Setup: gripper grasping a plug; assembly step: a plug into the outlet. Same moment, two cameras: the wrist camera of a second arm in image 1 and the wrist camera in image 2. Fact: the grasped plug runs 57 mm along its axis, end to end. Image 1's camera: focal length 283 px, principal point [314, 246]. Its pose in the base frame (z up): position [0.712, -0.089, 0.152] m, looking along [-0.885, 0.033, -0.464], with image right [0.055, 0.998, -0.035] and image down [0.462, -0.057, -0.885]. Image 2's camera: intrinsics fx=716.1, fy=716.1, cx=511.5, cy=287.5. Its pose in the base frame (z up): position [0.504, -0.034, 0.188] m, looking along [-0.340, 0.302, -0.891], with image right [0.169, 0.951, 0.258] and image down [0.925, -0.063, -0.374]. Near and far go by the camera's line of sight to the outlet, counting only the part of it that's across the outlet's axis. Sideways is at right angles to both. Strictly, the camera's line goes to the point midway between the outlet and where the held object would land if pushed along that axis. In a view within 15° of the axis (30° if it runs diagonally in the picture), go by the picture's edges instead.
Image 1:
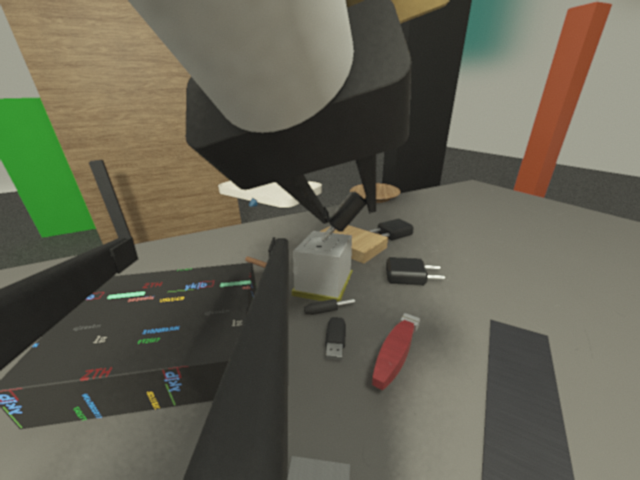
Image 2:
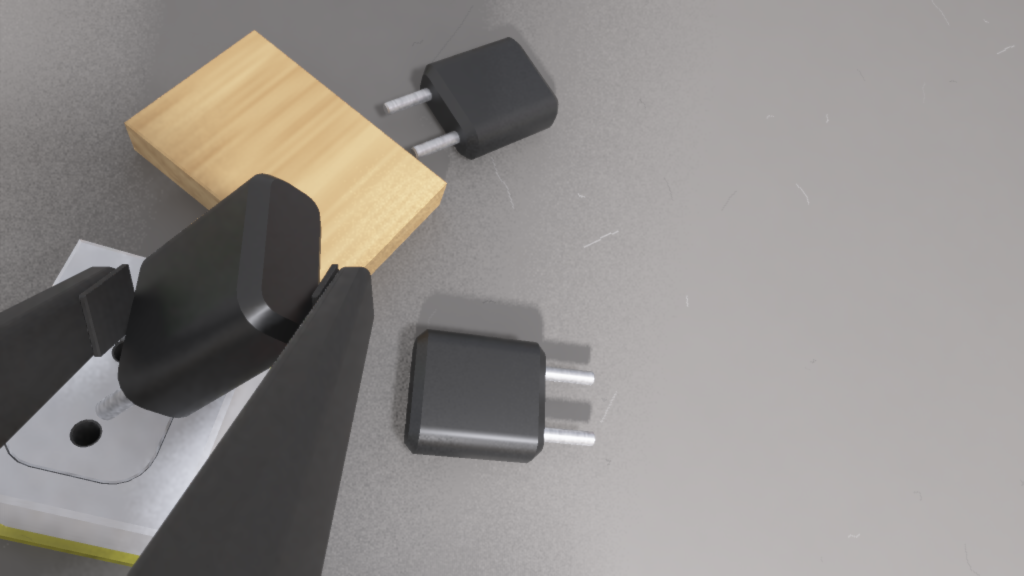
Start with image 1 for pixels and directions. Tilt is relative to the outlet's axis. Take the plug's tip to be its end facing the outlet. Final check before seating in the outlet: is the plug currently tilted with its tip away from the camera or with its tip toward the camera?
It is tilted with its tip 8° toward the camera.

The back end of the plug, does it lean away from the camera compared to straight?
Yes

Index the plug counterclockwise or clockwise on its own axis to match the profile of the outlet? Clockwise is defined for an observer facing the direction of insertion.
clockwise

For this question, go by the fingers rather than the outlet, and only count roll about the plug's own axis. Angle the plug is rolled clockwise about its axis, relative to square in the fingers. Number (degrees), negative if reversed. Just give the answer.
-13

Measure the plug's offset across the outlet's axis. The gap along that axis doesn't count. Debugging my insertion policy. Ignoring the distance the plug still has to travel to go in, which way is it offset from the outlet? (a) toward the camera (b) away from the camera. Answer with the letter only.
b

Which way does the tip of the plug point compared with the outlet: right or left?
Left

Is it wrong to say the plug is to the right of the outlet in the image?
No

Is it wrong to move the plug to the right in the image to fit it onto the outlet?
Yes
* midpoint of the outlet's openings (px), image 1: [321, 243]
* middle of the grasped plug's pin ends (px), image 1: [323, 239]
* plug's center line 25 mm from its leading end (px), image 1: [339, 220]
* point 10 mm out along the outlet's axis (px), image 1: [322, 233]
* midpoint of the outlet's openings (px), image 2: [107, 390]
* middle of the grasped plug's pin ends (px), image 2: [113, 370]
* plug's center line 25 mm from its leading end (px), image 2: [185, 322]
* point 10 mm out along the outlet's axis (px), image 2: [96, 374]
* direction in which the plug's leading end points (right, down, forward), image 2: [-0.80, 0.43, 0.41]
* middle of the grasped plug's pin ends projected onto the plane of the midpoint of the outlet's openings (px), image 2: [116, 375]
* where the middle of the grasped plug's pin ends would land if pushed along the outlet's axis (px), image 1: [323, 241]
